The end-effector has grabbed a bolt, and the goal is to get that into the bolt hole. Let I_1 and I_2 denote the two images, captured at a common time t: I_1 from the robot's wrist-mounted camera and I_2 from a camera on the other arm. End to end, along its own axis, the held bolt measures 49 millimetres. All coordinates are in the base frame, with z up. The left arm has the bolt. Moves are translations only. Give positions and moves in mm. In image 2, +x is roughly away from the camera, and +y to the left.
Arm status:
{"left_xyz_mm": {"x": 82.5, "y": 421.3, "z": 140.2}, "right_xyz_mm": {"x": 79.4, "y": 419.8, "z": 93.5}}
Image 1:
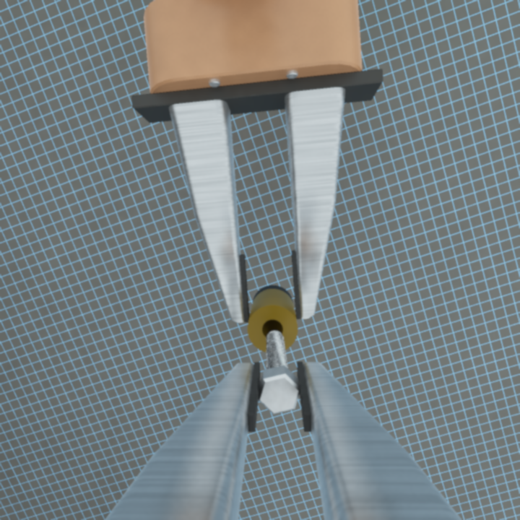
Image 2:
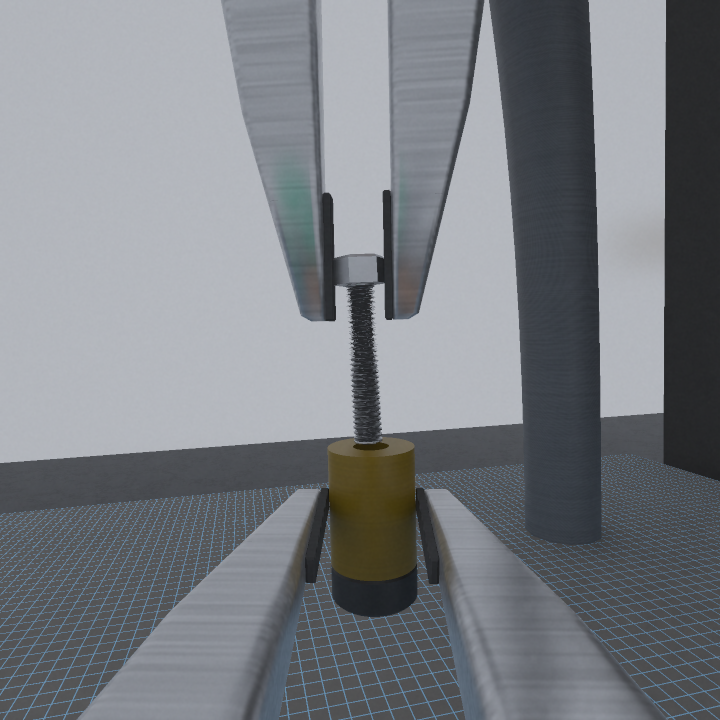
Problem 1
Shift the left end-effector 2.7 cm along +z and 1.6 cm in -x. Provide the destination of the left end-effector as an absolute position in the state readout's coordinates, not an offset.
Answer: {"x": 66.5, "y": 421.3, "z": 167.2}
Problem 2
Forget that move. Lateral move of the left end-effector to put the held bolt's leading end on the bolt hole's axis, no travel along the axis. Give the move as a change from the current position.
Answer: {"x": -4.3, "y": 0.0, "z": 0.0}
